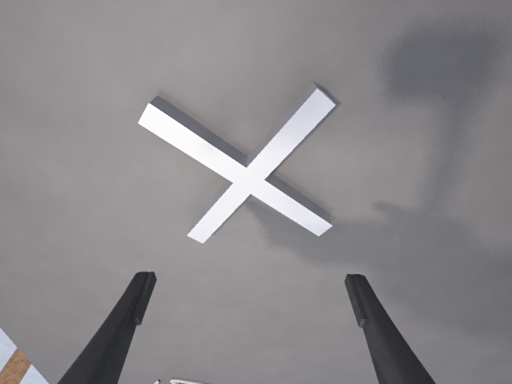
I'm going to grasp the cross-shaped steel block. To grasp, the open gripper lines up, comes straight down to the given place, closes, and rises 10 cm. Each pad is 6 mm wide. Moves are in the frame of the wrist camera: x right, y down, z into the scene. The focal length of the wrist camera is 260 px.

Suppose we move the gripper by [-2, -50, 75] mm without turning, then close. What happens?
It's held firmly, and lifts cleanly.
